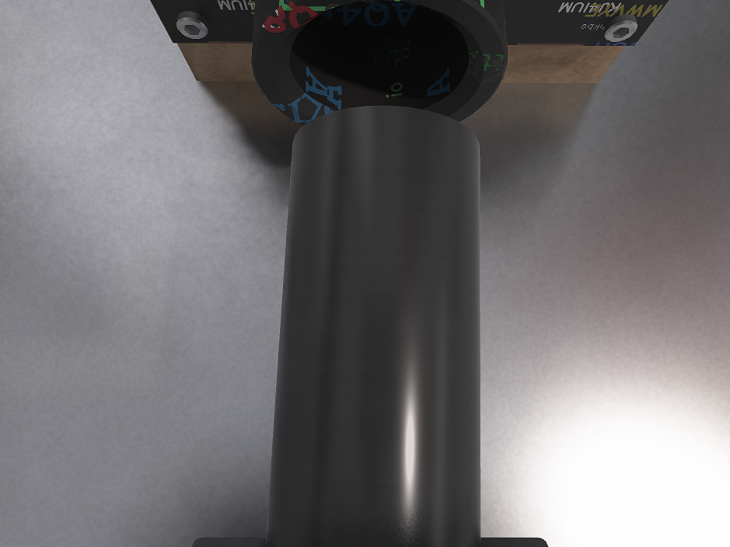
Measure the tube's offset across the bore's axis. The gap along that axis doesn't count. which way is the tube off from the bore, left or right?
right

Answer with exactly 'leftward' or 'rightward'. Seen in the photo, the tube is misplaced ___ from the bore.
rightward

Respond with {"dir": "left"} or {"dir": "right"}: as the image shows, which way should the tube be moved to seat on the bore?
{"dir": "left"}

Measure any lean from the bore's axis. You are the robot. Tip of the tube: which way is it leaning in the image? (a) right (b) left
a

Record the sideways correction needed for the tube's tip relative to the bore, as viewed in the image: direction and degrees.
Left, 2°

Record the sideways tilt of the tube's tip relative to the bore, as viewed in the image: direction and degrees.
Right, 2°

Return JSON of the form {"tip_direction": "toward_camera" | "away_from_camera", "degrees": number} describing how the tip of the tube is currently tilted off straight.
{"tip_direction": "toward_camera", "degrees": 4}

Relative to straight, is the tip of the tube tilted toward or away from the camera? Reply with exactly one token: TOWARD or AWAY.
TOWARD

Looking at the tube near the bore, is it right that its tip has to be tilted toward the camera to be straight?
No
